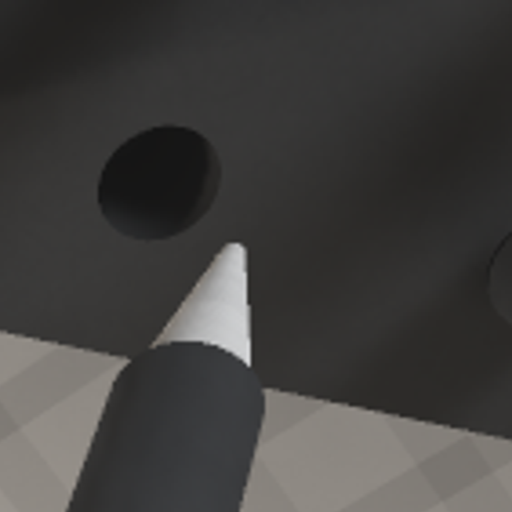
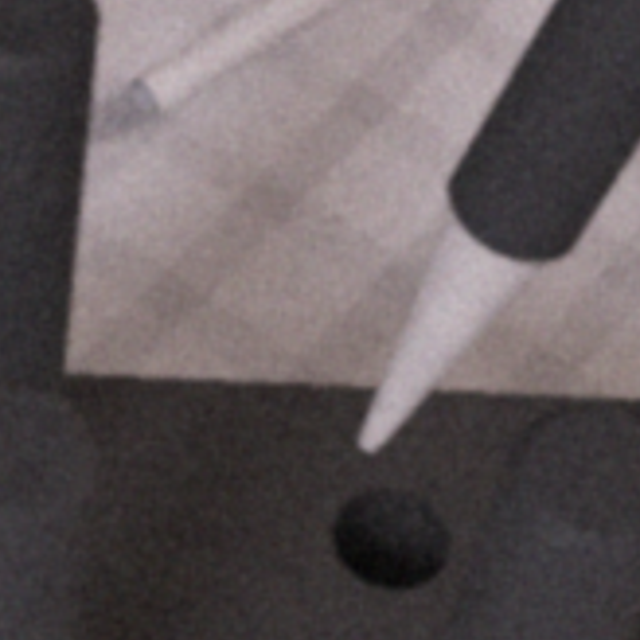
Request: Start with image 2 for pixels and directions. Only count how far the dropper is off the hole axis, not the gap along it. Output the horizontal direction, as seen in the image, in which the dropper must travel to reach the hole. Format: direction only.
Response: right
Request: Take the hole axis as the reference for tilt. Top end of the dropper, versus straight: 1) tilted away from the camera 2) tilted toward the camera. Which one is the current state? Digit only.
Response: 1
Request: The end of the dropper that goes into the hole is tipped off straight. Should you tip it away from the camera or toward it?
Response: away
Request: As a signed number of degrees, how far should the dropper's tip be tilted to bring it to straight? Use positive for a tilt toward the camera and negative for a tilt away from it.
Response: -17°
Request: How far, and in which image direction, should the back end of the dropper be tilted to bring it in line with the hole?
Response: 12° to the left
